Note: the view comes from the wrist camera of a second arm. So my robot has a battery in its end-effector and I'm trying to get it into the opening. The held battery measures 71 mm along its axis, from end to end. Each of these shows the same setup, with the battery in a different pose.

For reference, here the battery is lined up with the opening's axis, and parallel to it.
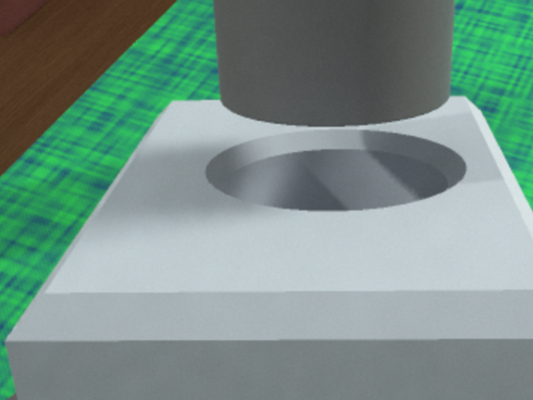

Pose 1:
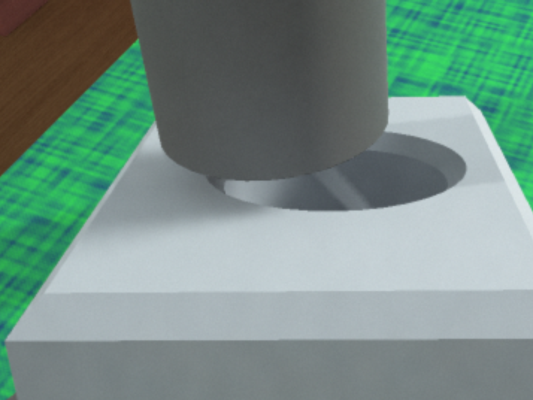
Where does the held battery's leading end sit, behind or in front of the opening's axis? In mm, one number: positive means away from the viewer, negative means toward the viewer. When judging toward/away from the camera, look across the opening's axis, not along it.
-2
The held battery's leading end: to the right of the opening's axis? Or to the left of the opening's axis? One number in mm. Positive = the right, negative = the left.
-6
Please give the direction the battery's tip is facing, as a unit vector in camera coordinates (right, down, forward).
[0.08, 0.76, 0.65]

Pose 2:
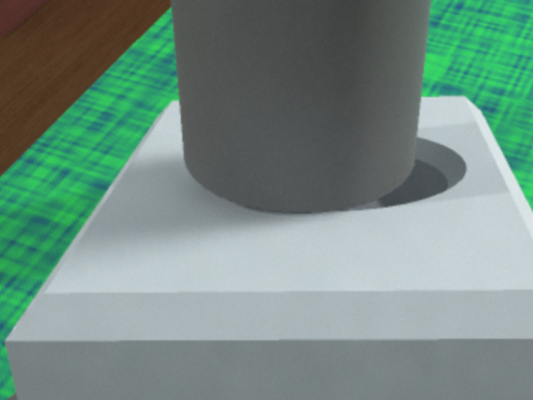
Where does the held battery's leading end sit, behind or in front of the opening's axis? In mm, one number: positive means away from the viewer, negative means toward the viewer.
-3
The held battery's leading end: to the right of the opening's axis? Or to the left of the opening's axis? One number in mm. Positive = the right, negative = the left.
-3
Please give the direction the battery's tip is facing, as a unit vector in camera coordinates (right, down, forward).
[-0.02, 0.76, 0.65]

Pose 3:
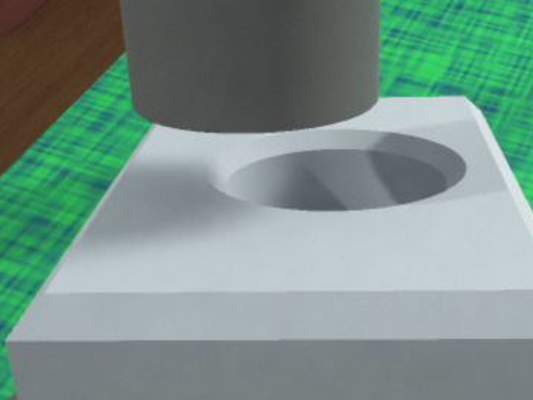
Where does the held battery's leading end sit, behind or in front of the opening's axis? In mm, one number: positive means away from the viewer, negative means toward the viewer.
-6
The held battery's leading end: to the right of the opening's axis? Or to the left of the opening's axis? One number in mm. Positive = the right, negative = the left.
-7
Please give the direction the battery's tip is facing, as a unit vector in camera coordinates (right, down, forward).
[0.02, 0.87, 0.50]

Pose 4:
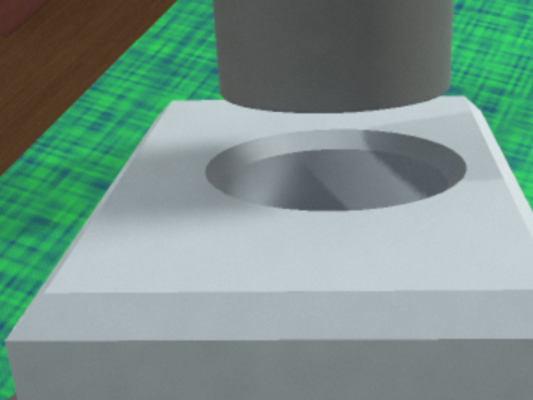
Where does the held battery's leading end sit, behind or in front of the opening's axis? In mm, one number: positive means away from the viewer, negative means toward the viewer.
0
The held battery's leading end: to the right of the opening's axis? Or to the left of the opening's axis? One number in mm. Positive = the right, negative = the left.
0
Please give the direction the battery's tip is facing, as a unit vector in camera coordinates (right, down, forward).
[0.04, 0.89, 0.46]

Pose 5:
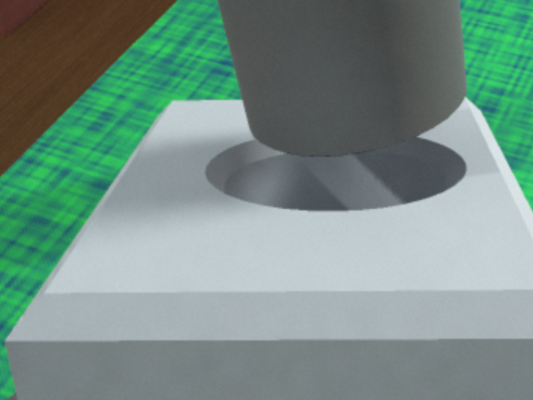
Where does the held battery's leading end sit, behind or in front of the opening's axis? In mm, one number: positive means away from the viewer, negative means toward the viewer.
+3
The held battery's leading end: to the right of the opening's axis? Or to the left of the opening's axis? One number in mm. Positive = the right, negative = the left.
+2
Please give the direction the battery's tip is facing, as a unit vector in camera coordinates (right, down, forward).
[0.19, 0.76, 0.62]

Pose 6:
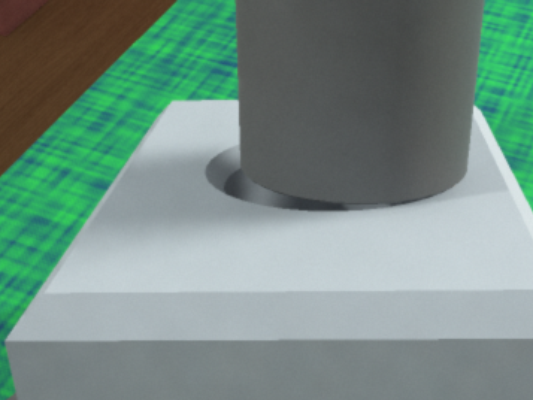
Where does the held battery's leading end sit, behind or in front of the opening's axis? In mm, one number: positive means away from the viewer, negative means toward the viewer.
-2
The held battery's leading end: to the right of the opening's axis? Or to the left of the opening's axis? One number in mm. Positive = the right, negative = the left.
+2
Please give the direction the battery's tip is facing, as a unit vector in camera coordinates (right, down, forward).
[-0.01, 0.86, 0.51]
